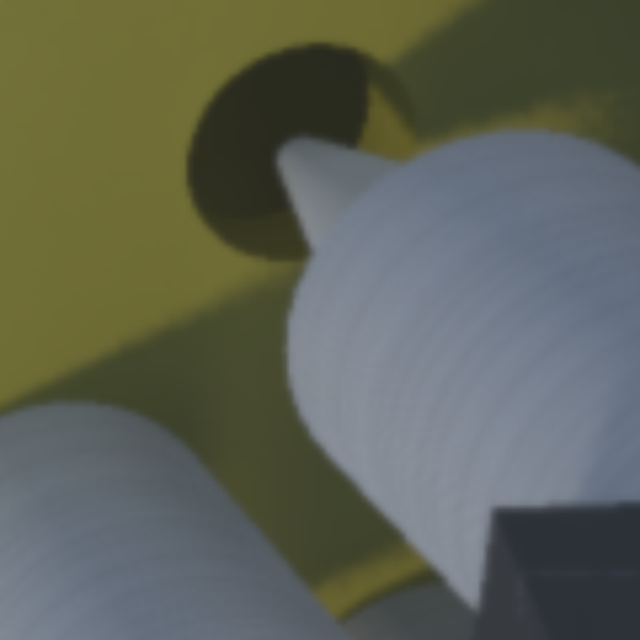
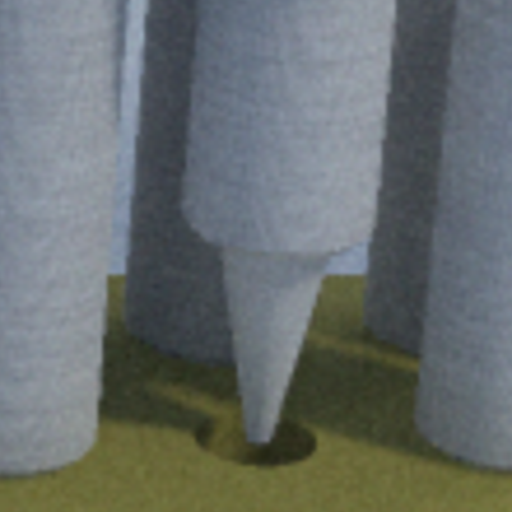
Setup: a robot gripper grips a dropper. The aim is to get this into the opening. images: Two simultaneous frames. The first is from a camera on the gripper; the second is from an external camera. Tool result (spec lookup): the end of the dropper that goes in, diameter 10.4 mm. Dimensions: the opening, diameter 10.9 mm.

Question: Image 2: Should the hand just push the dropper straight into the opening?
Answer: Yes. It's lined up and straight, so push it straight in.
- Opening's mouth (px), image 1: (302, 153)
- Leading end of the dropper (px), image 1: (300, 158)
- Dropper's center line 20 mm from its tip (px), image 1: (478, 312)
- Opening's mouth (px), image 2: (255, 439)
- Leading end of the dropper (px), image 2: (258, 438)
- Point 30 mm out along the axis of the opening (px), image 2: (284, 121)
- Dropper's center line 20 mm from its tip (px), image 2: (277, 227)
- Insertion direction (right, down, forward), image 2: [-0.08, 0.95, 0.31]
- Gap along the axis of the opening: 0.2 mm
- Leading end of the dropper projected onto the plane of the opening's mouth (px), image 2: (258, 439)
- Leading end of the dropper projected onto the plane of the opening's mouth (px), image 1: (299, 157)
